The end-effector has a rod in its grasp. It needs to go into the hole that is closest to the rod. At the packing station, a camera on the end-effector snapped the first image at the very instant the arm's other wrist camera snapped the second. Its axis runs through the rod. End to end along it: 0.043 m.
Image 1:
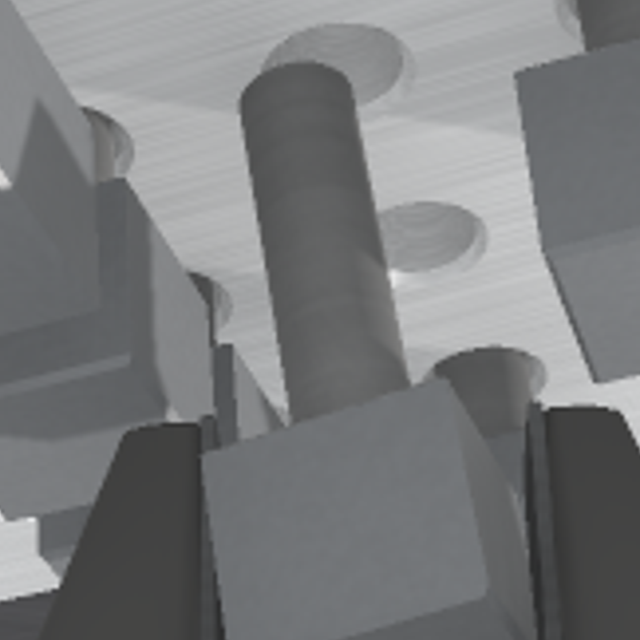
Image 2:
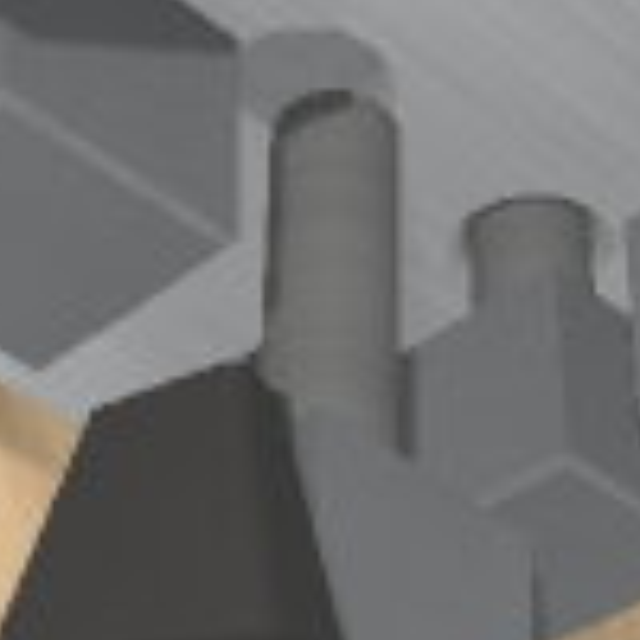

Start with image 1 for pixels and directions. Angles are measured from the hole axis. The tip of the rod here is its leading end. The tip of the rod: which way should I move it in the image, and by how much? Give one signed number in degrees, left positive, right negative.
-3.8°
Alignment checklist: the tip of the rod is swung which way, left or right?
left
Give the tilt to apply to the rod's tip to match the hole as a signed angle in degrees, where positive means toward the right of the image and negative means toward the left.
+3.8°
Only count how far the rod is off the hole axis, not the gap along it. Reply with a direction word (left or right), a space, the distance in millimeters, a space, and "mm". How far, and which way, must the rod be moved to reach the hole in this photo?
right 2.9 mm
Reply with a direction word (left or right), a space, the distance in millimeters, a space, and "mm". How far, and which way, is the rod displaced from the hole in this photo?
left 2.9 mm
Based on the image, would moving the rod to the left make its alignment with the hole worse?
Yes
